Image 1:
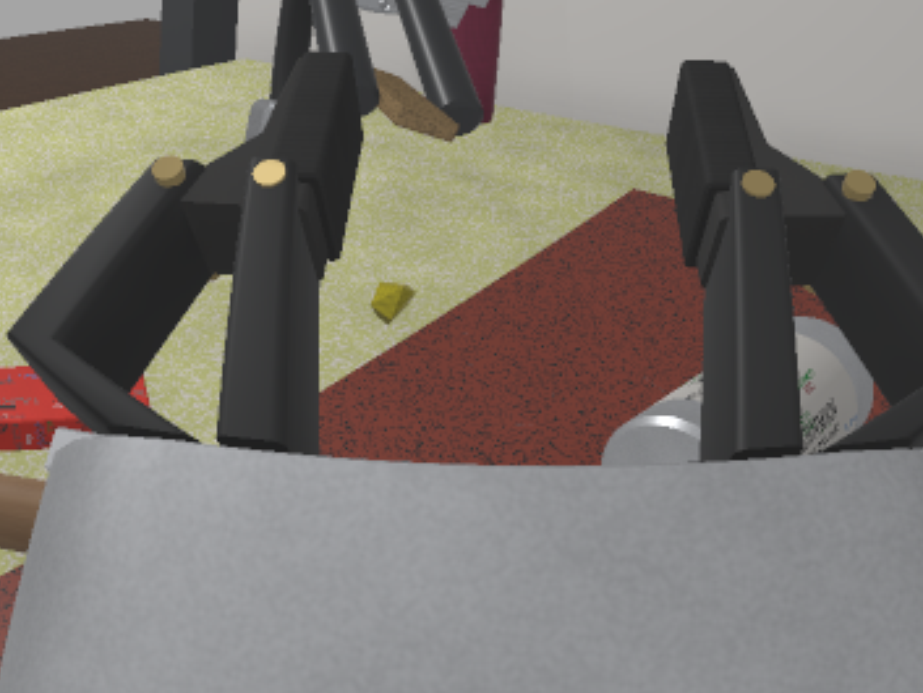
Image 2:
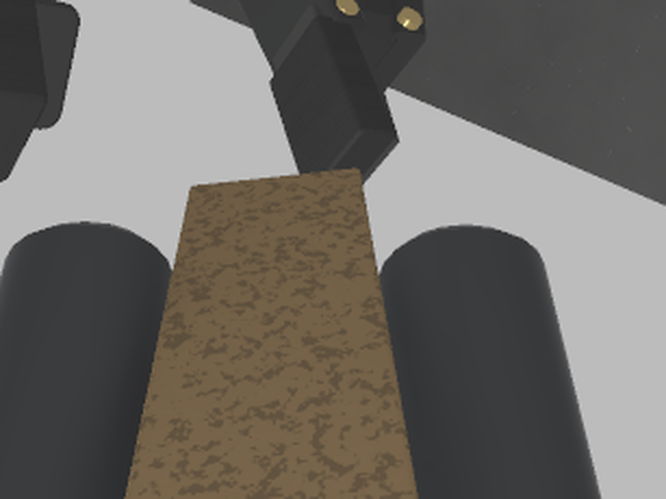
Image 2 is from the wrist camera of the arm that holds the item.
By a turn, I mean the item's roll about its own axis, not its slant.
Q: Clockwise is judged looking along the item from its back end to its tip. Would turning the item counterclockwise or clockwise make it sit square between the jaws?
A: Clockwise

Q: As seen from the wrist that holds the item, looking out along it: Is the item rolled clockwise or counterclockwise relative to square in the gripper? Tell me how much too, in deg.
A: 7° counterclockwise

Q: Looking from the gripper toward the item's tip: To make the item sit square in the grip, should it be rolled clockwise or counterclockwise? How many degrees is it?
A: 7° clockwise

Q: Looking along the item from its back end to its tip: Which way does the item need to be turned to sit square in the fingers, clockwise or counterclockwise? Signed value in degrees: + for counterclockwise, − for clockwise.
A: -7
